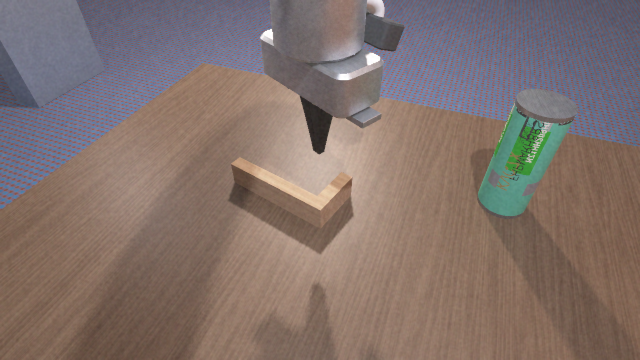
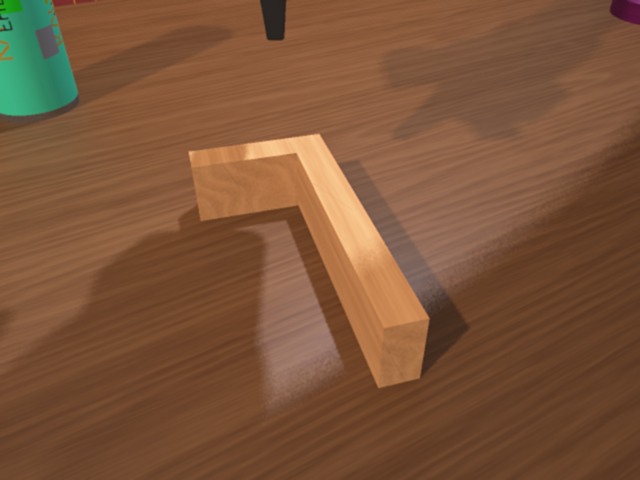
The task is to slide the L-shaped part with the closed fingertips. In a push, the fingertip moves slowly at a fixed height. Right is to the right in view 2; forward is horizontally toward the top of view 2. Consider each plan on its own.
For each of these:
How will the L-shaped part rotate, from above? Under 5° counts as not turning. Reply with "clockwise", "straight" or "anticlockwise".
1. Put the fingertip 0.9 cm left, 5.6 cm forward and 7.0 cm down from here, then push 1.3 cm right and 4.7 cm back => straight
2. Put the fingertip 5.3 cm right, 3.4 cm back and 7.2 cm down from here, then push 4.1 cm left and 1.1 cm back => clockwise
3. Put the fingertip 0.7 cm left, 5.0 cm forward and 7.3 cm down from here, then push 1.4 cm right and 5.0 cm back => straight
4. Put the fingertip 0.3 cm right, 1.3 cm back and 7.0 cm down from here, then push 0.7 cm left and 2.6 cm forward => straight
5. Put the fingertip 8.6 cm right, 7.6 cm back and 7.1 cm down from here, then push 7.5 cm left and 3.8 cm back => clockwise
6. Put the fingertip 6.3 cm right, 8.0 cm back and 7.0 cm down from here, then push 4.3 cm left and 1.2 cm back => clockwise
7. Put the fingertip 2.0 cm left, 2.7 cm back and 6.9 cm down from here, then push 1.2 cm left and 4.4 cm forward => clockwise
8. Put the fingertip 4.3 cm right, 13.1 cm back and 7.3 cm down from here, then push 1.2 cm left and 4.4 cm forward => straight
